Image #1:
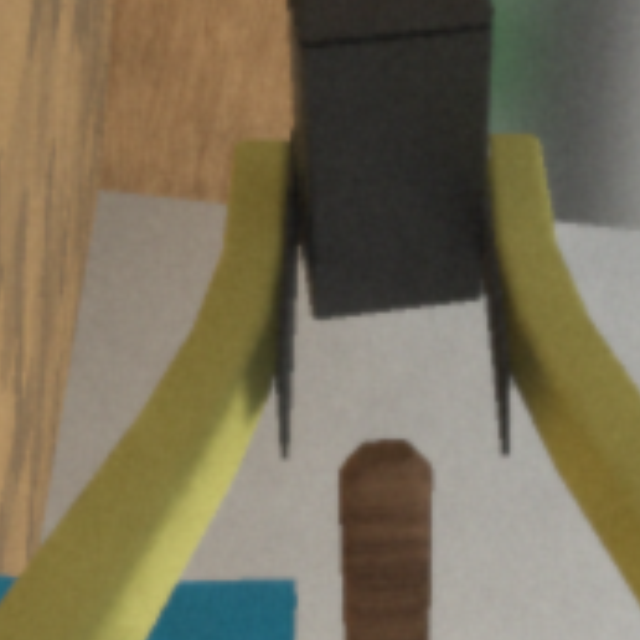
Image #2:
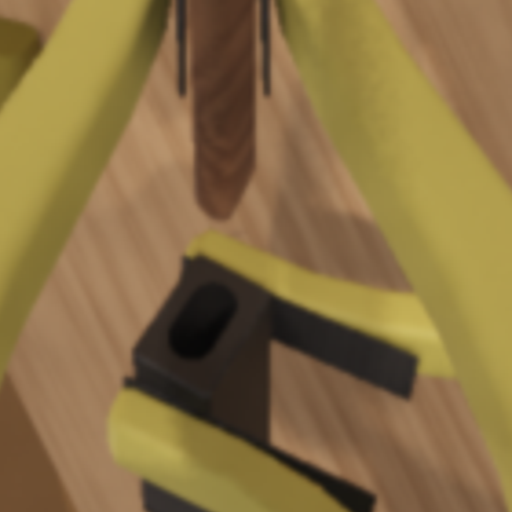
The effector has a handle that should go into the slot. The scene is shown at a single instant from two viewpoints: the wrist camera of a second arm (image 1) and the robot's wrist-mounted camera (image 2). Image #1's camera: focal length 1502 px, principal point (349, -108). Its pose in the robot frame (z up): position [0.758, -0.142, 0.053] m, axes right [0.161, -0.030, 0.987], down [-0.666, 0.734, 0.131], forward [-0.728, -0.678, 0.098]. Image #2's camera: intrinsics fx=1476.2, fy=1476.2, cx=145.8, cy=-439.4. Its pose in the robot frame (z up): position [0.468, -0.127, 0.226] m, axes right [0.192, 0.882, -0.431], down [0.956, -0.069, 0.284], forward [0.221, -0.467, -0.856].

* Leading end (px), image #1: (385, 451)
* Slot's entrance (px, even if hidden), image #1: (389, 268)
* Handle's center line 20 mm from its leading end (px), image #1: (386, 556)
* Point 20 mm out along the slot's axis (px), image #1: (390, 392)
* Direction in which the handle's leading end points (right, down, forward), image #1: [-0.02, -0.84, -0.54]
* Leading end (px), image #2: (226, 200)
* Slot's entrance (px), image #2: (202, 320)
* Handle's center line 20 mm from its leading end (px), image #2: (224, 92)
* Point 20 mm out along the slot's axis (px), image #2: (199, 225)
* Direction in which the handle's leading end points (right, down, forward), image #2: [0.04, 0.87, 0.48]
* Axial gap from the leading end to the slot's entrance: 26 mm
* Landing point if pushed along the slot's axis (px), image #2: (228, 325)
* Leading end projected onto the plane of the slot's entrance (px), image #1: (383, 294)

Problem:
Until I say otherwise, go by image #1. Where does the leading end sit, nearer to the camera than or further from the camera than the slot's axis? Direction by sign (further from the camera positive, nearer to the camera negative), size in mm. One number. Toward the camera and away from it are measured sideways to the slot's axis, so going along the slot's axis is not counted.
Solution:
-4

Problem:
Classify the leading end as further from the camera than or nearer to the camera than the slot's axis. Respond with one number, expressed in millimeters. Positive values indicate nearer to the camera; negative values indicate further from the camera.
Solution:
4

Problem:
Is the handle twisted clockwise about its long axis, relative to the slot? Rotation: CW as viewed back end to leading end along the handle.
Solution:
No

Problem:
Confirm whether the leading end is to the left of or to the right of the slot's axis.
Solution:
Left

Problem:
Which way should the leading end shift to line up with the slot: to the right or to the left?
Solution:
Right
